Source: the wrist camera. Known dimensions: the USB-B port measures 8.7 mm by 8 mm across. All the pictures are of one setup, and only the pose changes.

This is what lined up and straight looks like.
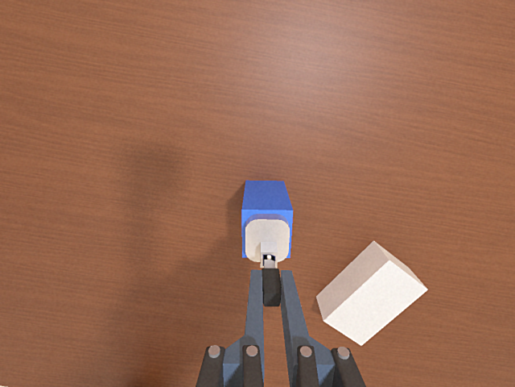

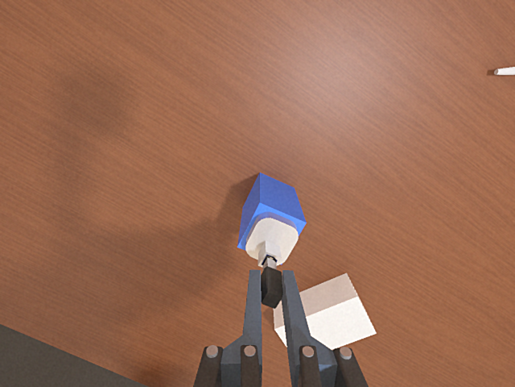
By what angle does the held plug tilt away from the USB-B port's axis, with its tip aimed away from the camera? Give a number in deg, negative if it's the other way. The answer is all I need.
0

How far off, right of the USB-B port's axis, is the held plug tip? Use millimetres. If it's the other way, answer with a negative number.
0.0

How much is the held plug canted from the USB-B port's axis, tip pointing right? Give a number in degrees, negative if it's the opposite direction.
0

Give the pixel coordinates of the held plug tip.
[269, 263]

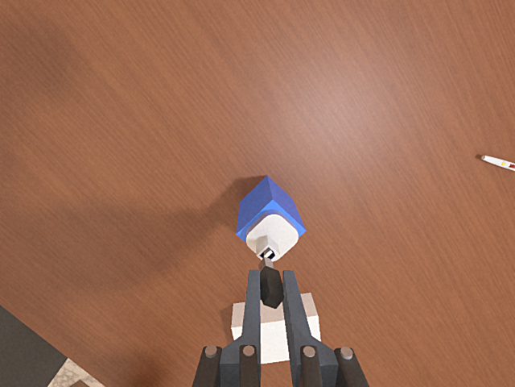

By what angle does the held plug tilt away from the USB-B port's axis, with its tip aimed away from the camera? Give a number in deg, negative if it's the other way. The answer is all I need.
-7

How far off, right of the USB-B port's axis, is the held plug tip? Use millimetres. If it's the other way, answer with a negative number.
-2.3

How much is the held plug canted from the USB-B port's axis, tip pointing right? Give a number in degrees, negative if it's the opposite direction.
-4

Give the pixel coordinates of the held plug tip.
[265, 262]

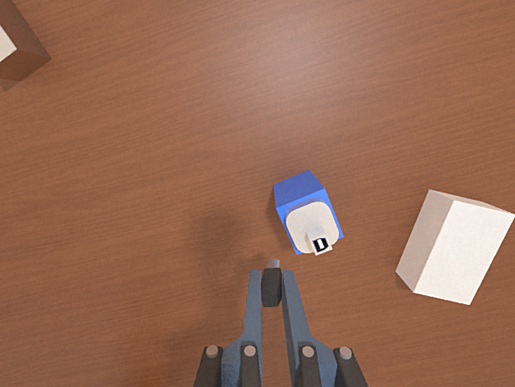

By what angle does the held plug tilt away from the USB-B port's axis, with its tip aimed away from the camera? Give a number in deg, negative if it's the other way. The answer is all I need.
-4

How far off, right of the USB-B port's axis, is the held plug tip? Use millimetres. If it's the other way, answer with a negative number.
-33.4

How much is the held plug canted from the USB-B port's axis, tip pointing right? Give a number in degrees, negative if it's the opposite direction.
8

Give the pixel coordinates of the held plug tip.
[275, 263]

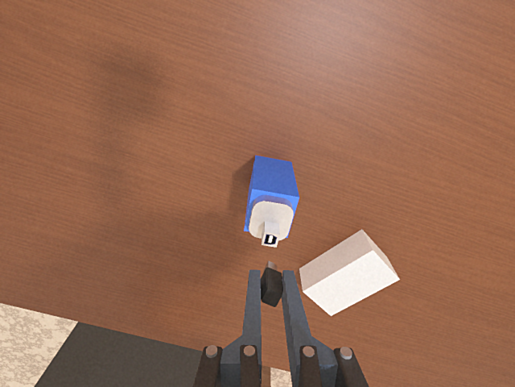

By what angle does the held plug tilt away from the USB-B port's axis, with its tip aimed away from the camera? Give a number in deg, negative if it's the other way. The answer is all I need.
14

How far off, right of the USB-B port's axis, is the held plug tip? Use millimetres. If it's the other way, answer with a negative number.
-0.4

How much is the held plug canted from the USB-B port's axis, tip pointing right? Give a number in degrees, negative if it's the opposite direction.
0

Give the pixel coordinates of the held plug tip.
[270, 267]

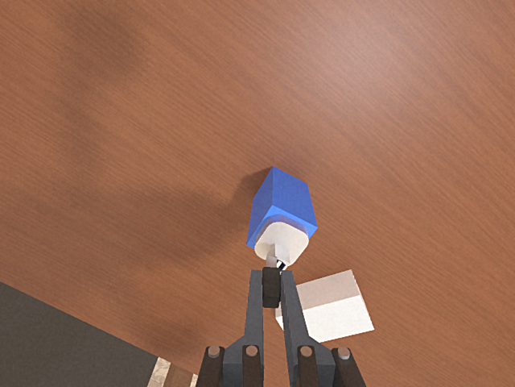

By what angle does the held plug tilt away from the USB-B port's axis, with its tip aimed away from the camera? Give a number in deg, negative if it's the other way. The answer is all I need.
0

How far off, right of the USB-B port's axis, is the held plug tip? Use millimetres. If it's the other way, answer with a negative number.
-4.6

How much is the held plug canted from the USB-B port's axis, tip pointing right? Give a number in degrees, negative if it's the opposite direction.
0

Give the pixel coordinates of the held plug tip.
[271, 260]

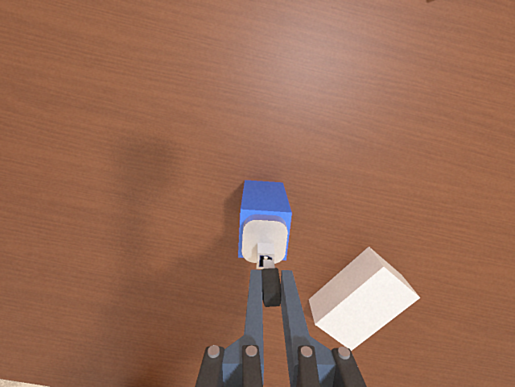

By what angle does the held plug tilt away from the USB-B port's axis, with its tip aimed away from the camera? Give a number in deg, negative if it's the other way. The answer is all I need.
0

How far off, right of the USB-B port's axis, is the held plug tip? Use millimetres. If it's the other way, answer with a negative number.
2.2

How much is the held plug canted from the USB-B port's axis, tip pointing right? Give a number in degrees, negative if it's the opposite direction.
-1

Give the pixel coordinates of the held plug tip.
[268, 264]

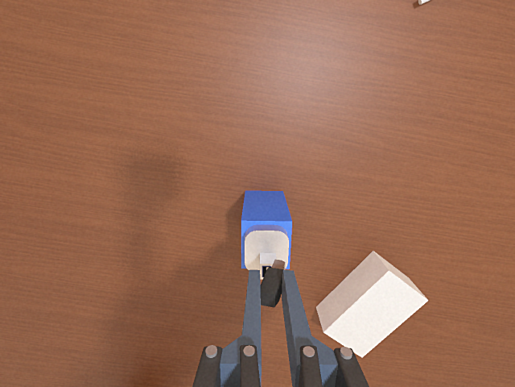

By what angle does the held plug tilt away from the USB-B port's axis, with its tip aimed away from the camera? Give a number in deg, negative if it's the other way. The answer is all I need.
-1

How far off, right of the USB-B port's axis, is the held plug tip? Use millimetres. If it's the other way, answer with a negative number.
8.8

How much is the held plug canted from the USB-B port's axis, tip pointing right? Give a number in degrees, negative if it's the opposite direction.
17

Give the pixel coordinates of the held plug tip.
[280, 264]
